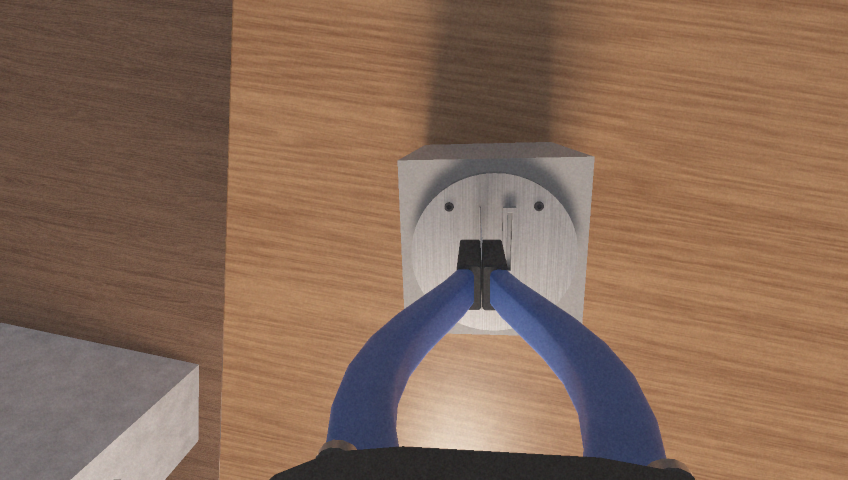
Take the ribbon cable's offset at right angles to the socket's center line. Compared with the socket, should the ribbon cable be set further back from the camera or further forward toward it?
Further back
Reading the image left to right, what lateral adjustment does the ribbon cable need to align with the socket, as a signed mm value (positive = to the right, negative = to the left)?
+12.5 mm
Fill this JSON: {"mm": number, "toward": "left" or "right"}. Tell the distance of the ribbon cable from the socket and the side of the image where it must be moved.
{"mm": 12.5, "toward": "right"}
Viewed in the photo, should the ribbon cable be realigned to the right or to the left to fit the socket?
Right
